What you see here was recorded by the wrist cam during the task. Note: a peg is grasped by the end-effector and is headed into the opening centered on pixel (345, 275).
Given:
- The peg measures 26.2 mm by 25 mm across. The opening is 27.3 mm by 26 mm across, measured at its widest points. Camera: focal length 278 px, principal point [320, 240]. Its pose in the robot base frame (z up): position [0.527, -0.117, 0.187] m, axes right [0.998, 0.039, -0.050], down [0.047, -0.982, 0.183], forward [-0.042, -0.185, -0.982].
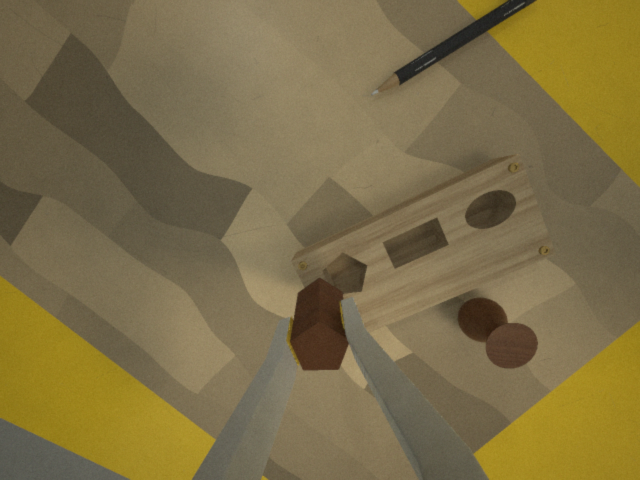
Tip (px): [320, 298]
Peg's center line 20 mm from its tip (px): [320, 317]
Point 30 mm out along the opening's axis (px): [348, 293]
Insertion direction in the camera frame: [0.05, -0.18, 0.98]
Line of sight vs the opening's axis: 18°
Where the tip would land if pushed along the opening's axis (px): [320, 294]
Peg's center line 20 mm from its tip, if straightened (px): [318, 313]
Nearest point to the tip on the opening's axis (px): [346, 278]
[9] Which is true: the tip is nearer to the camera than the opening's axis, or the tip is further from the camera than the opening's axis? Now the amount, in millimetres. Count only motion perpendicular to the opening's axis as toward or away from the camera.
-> 13 mm further
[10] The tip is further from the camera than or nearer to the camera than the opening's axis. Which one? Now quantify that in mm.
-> 13 mm further
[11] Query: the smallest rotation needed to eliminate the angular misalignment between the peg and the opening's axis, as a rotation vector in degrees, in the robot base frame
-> [-6, -3, 0]
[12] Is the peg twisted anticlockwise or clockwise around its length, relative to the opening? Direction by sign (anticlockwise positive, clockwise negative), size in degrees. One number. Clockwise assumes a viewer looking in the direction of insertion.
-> -7
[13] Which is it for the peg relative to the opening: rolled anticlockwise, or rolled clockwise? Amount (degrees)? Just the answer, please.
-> 7° clockwise
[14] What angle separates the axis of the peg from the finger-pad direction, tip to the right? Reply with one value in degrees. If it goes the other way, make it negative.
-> 0
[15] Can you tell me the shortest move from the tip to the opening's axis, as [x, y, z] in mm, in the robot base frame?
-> [14.5, 13.3, 0.0]
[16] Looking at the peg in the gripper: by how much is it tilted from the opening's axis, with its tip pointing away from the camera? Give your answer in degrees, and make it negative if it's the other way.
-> -6
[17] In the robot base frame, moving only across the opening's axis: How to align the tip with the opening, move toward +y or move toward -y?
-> +y
